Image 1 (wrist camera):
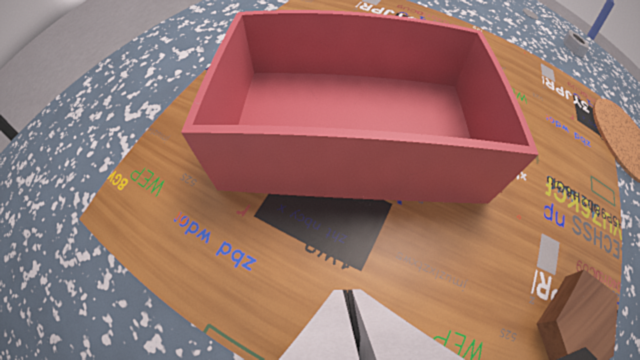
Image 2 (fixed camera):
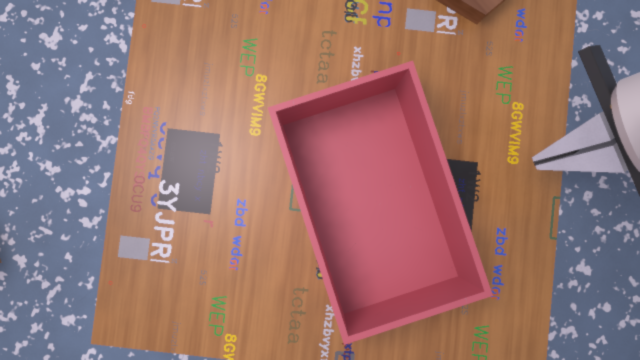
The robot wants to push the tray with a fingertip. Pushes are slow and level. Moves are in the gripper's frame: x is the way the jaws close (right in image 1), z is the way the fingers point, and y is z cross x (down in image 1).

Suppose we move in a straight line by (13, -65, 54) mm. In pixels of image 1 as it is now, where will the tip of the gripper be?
(366, 103)

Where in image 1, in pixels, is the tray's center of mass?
(361, 105)

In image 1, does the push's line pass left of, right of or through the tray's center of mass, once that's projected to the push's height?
Through it

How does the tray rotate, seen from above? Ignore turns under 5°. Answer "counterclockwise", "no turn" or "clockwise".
no turn

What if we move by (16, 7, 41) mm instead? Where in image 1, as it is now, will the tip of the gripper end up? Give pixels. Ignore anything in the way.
(374, 264)

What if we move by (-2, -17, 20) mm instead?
(339, 233)

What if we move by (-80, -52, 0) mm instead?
(102, 145)

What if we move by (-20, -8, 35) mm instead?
(293, 241)

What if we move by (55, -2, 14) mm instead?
(478, 268)

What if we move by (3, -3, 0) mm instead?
(355, 296)
